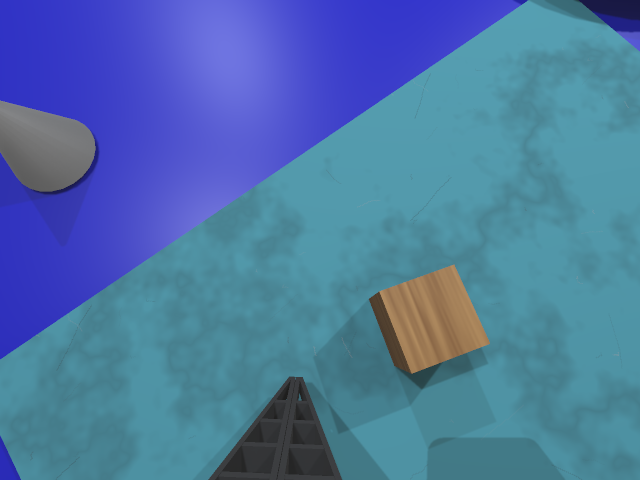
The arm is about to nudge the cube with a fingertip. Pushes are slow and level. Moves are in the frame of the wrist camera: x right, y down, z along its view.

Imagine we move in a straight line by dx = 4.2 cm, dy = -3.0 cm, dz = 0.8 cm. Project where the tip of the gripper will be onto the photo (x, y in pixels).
(391, 306)

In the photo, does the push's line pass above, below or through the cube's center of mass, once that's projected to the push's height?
Above it

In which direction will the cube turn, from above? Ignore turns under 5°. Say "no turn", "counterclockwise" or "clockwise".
clockwise
